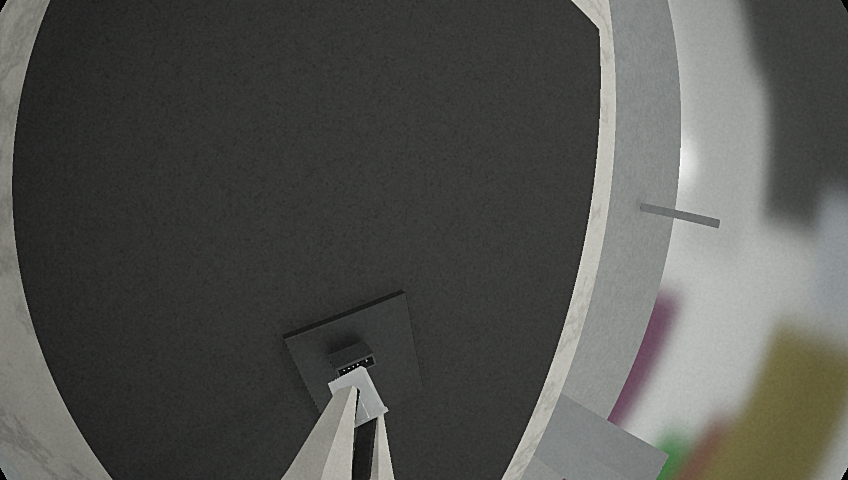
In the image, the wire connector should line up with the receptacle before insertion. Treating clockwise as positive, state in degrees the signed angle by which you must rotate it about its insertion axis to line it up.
+24°
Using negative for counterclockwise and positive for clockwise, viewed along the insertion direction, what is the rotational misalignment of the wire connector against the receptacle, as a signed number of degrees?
-24°
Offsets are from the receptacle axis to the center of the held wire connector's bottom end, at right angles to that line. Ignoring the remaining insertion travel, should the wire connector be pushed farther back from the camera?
Yes.
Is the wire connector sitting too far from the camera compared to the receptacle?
No
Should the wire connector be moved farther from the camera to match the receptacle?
Yes
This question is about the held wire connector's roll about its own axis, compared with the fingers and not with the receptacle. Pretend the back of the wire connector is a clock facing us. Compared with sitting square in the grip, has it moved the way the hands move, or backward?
It has moved the way the hands move, 3°.
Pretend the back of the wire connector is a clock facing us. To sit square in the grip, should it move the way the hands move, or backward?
It should move backward, 3°.
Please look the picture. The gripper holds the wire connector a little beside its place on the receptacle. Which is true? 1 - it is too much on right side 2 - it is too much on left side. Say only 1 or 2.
2
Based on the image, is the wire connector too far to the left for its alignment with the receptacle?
Yes
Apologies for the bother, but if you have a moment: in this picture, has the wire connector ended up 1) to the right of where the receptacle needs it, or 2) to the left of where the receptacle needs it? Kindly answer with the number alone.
2
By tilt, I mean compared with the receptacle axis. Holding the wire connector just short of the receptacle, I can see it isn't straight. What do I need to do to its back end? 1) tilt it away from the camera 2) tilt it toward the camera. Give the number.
2
